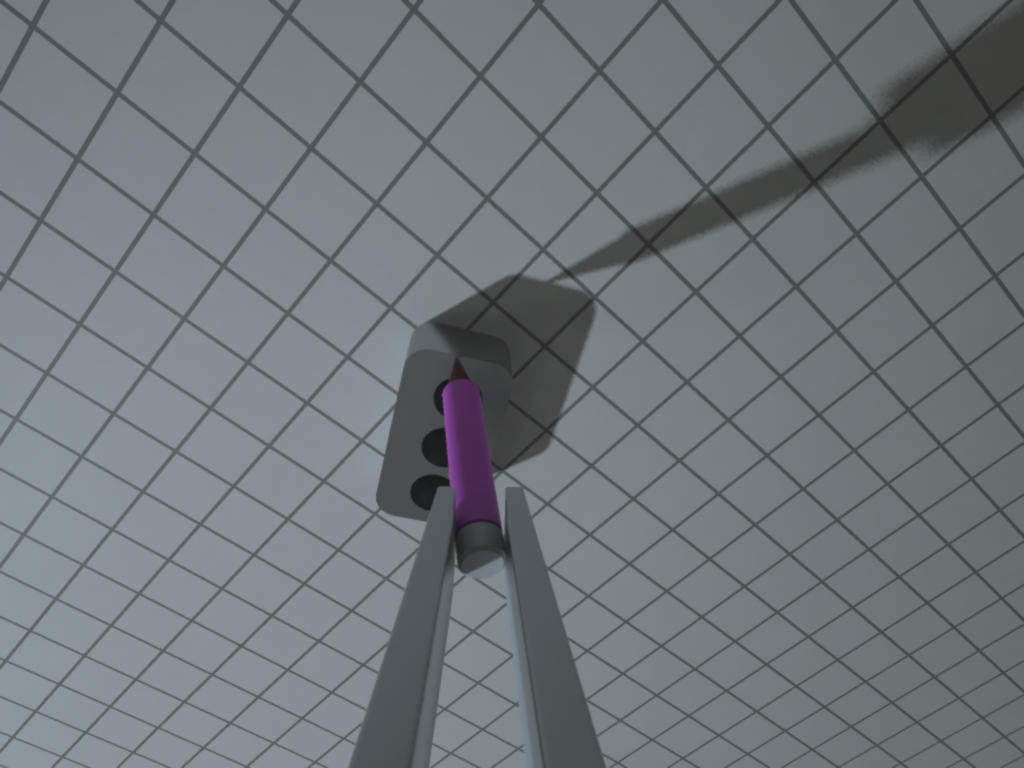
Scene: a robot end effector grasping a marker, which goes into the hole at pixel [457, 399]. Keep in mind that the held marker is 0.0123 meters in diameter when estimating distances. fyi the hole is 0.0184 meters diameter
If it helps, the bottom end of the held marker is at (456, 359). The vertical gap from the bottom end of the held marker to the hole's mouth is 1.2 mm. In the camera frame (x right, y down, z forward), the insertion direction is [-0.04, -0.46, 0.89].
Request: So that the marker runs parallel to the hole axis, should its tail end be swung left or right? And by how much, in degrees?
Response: Left, 6°
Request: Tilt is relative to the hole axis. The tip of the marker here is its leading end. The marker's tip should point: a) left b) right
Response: b
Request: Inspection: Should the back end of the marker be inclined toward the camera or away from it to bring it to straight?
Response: The back end should be inclined 7° toward the camera.
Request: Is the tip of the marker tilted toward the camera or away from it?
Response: toward
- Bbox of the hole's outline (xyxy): [433, 377, 482, 420]
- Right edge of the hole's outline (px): (482, 400)
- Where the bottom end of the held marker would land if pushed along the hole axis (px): (456, 358)
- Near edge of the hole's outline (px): (459, 377)
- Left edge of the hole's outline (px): (433, 397)
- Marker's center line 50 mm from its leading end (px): (468, 450)
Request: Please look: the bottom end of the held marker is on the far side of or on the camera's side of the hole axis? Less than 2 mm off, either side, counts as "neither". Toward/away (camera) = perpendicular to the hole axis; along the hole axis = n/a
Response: Camera's side
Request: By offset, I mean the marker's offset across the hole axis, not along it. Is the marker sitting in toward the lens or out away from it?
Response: in
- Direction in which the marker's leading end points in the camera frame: [-0.14, -0.57, 0.81]
